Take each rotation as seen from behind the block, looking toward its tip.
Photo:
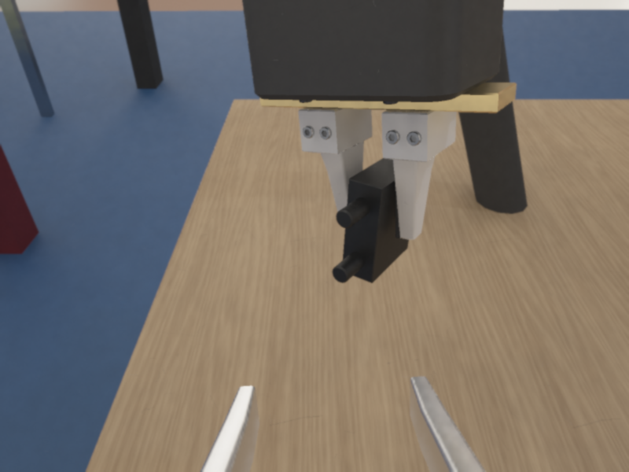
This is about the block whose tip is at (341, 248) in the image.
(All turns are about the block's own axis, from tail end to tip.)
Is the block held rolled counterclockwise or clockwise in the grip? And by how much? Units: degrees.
counterclockwise, 9 degrees
